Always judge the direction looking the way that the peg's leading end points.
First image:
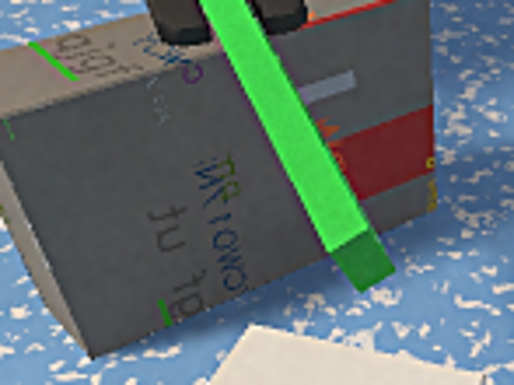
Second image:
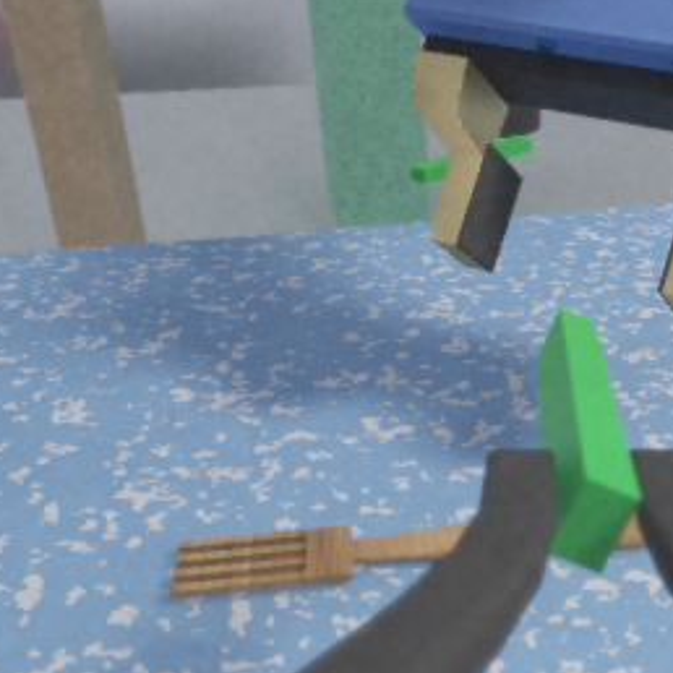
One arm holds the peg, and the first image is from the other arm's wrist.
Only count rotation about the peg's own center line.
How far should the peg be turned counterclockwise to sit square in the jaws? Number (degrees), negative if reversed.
25
